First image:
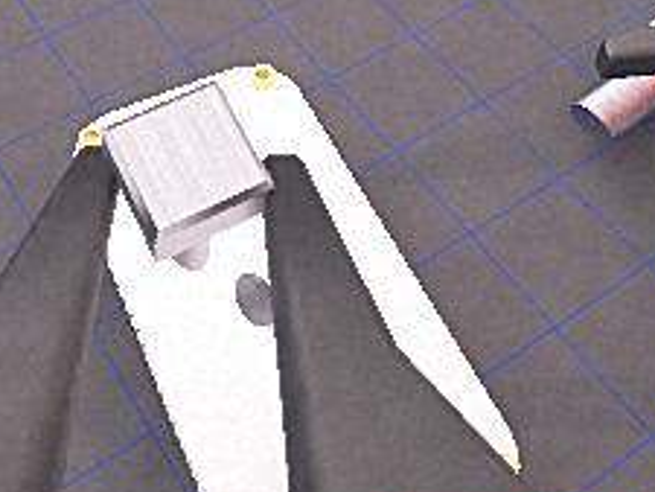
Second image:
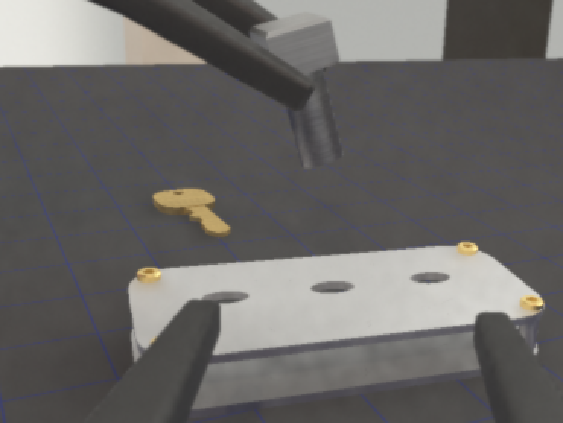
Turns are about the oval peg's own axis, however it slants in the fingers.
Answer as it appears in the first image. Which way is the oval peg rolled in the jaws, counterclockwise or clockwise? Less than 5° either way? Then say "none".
counterclockwise
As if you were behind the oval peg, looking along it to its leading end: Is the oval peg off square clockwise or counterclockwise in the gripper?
counterclockwise
